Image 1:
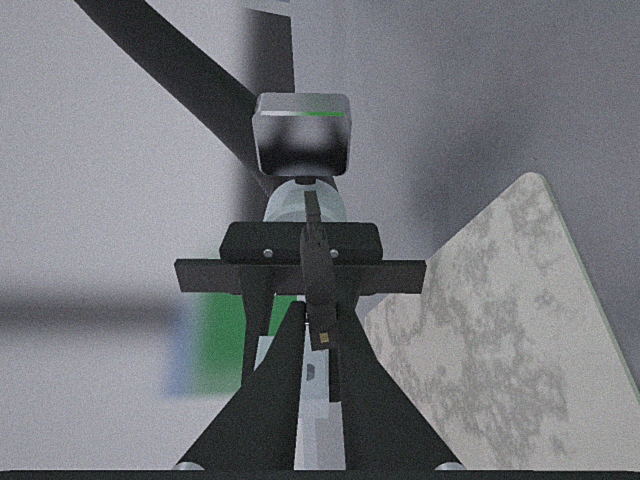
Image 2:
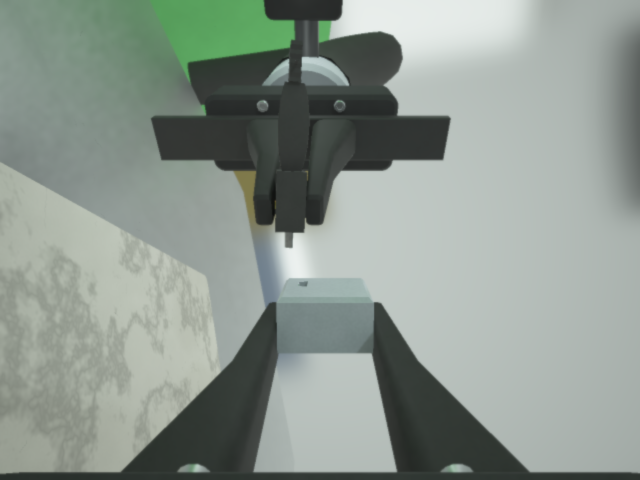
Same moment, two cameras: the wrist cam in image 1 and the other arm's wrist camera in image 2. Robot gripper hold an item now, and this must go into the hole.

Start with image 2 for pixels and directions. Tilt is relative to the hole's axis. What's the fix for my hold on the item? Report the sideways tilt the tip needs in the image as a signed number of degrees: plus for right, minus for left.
3°
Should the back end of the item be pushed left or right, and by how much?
Left, 3°
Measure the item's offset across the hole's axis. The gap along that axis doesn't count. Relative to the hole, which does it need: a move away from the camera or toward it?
away
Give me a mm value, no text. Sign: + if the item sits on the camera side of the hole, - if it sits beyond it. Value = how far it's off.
3
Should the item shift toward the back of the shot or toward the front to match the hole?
Toward the back
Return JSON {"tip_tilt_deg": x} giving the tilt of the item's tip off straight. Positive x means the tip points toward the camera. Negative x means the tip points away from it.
{"tip_tilt_deg": -5}
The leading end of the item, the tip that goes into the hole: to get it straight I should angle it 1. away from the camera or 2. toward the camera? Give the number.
2
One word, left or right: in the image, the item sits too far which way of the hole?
left
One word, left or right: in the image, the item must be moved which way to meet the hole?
right
